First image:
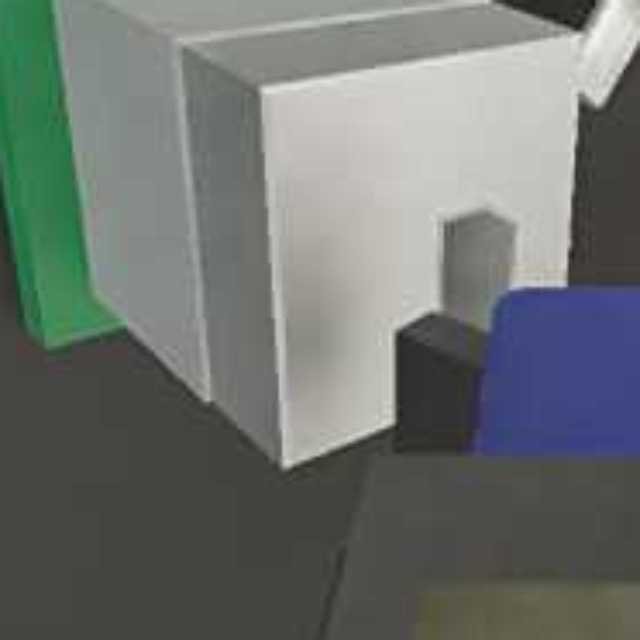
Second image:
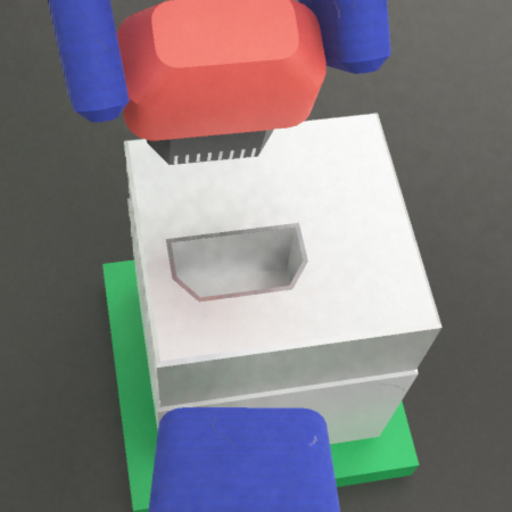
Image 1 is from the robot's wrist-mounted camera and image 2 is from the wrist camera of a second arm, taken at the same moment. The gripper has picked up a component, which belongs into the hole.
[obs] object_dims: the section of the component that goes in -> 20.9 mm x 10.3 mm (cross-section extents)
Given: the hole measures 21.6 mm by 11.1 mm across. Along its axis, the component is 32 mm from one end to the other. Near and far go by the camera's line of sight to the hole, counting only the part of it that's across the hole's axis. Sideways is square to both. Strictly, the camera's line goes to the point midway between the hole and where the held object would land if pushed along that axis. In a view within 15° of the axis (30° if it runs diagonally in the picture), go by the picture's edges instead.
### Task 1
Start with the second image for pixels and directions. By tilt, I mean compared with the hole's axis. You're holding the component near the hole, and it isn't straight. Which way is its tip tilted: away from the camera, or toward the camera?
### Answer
away
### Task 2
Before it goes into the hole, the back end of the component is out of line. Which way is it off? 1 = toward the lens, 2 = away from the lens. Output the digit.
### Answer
1
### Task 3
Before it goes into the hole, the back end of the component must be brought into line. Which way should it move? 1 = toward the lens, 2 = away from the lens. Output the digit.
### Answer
2
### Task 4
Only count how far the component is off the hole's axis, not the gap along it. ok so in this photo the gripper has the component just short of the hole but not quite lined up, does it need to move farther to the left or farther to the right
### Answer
farther to the right
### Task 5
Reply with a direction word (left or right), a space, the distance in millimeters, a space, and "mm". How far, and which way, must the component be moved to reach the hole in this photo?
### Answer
right 6 mm
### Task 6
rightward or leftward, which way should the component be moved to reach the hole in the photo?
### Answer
rightward
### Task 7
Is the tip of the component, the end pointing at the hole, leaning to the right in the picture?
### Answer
No
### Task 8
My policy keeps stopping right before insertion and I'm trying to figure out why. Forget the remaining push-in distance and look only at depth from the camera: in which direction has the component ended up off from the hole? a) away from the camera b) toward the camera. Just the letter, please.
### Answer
a
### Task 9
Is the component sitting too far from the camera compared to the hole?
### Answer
Yes
